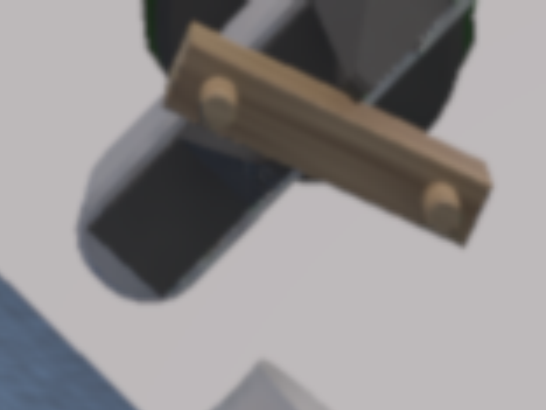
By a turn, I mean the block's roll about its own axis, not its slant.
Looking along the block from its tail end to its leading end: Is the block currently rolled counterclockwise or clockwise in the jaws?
Clockwise
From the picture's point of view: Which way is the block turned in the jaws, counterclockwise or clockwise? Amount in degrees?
Counterclockwise, 19 deg
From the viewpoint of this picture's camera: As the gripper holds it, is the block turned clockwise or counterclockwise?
Counterclockwise
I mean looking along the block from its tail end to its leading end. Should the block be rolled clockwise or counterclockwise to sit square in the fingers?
Counterclockwise
